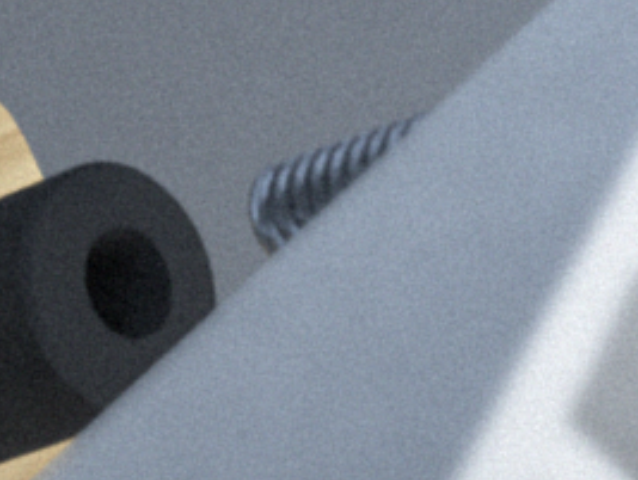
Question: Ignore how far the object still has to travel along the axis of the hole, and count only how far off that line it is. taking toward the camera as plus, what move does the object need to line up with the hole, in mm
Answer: +1.9 mm
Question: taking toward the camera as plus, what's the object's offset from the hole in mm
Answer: -1.9 mm
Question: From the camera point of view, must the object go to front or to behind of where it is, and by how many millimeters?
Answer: To front, 1.9 mm
